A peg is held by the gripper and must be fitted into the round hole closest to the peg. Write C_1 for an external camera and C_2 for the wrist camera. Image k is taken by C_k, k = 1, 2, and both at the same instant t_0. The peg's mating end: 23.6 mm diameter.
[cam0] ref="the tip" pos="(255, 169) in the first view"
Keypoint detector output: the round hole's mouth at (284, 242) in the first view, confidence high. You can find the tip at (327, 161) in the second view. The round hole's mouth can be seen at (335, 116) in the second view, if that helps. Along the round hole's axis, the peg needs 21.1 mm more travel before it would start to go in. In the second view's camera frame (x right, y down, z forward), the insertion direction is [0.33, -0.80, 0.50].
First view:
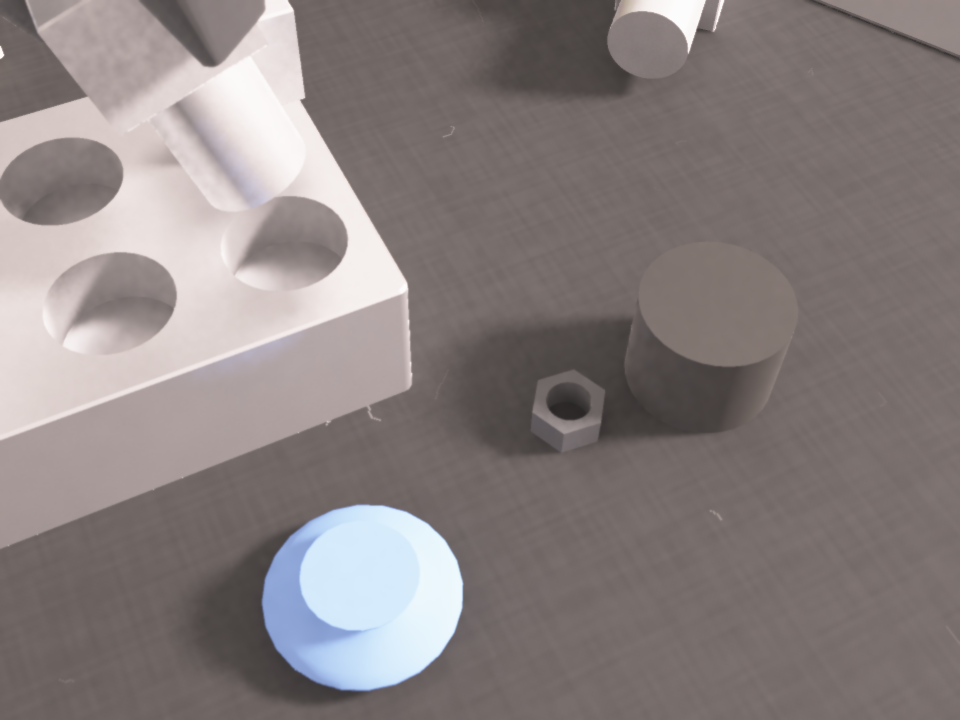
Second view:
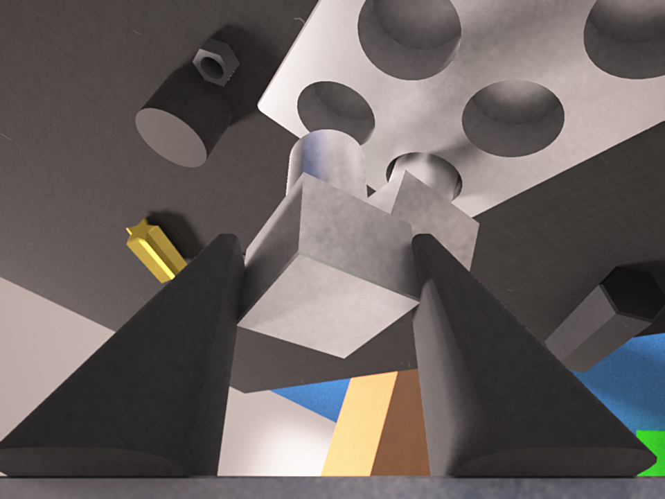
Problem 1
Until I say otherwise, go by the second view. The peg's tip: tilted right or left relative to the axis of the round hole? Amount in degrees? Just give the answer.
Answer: left, 15°

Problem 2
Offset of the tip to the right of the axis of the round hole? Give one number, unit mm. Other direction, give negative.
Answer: +4

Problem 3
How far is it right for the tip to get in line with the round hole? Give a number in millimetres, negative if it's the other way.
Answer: -4

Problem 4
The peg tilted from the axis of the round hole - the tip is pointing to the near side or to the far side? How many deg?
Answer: far side, 16°

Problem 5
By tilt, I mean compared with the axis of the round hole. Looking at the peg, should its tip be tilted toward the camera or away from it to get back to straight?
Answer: toward

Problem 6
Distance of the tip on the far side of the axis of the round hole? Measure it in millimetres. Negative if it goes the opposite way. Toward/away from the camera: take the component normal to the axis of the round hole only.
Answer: -2
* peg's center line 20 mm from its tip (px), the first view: (206, 99)
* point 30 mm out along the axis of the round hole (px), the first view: (268, 144)
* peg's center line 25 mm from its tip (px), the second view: (326, 217)
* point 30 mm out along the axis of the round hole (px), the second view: (304, 180)
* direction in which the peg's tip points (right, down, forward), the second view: [0.00, -0.75, 0.66]
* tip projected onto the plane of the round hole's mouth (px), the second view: (347, 118)
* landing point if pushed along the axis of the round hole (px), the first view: (267, 236)
